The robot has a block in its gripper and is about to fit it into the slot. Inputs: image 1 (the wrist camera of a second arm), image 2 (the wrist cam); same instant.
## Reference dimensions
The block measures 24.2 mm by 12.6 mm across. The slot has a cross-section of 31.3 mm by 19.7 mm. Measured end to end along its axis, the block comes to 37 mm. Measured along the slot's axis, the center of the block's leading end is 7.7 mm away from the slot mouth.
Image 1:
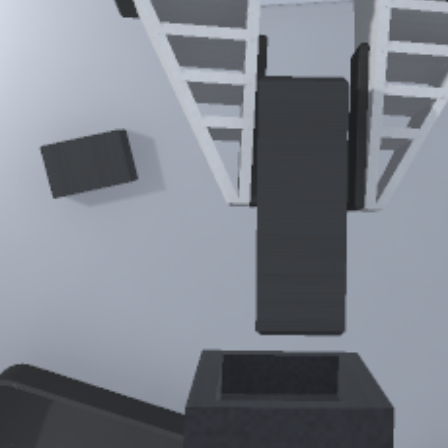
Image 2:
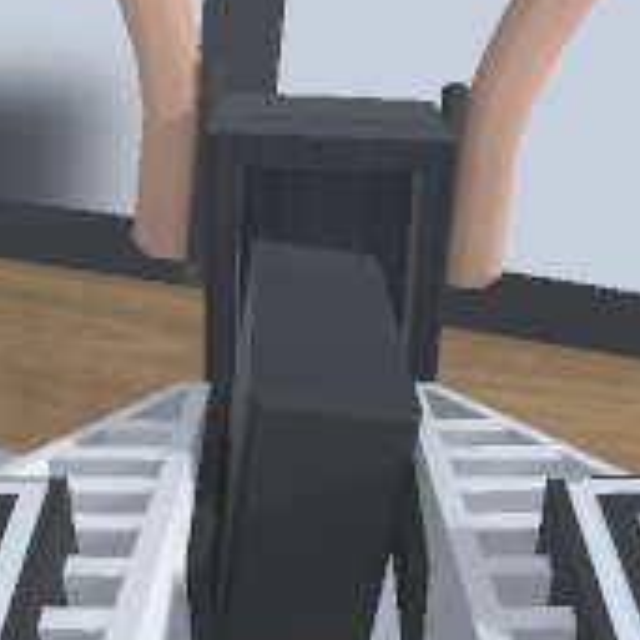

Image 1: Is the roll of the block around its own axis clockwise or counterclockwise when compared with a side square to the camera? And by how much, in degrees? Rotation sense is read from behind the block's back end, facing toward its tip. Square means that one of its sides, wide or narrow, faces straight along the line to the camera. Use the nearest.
clockwise, 3 degrees
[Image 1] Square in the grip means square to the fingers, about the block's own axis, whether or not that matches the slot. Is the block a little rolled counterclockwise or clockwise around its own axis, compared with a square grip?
clockwise
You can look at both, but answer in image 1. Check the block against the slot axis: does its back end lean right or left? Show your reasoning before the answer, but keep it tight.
Tip at (305, 322)
30 mm back along its center line: (307, 128)
If it were straight, that would be at (313, 129)
The difference has a component of 6.1 px left
At about 6.47 px/mm, that's 6.1 / 6.47 = 0.9 mm
Its back end leans asin(0.9 / 30) = 2° that way, so its tip points right
Answer: left
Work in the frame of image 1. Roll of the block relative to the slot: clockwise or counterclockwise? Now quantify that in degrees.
clockwise, 7 degrees
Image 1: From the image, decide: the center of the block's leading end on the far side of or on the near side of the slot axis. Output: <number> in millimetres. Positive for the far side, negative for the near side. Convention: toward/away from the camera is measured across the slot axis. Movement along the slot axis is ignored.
2.6
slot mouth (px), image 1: (285, 375)
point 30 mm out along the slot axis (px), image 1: (293, 177)
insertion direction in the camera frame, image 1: [-0.04, 1.00, 0.00]
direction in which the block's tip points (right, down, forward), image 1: [-0.01, 1.00, 0.01]
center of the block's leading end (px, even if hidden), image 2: (297, 352)
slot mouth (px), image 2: (323, 304)
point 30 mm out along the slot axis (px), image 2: (330, 433)
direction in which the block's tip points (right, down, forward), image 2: [-0.06, -0.41, 0.91]
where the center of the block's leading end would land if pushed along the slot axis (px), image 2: (298, 324)
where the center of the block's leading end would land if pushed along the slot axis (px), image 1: (302, 371)
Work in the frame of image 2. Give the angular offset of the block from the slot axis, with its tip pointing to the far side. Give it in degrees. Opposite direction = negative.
0
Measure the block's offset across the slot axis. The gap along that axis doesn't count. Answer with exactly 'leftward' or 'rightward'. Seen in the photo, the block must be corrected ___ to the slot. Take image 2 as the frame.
rightward
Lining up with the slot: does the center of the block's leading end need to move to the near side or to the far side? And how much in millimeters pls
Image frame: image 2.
near side, 2.3 mm
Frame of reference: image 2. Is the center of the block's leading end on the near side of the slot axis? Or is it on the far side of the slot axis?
far side
